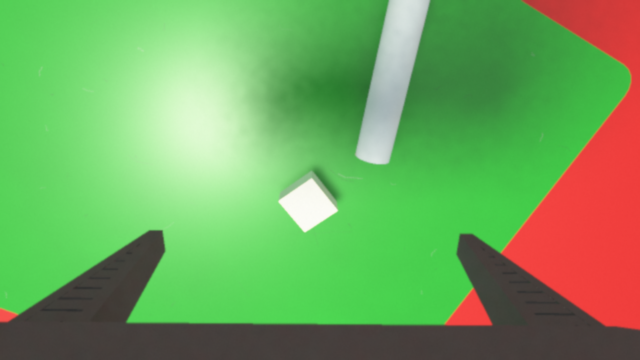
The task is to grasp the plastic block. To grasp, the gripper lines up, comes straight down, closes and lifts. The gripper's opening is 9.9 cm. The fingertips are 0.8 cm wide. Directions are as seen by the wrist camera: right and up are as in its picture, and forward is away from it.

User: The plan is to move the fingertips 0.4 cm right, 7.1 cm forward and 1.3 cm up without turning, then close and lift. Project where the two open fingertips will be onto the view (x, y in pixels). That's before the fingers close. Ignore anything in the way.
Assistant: (225, 193) and (419, 196)

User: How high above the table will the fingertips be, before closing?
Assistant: 0.4 cm

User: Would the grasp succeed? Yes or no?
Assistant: Yes

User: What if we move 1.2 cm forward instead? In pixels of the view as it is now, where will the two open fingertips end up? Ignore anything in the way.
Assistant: (176, 235) and (446, 238)

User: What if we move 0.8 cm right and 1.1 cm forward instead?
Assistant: (197, 236) and (469, 239)

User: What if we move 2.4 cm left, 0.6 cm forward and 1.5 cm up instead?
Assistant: (101, 196) and (383, 199)

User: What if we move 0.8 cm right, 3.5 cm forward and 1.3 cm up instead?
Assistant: (216, 197) and (449, 200)

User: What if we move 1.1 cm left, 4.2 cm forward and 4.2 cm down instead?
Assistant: (176, 321) and (401, 323)

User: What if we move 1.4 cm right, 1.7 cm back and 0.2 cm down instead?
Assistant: (188, 255) and (522, 259)

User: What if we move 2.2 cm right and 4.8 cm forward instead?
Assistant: (252, 225) and (470, 227)
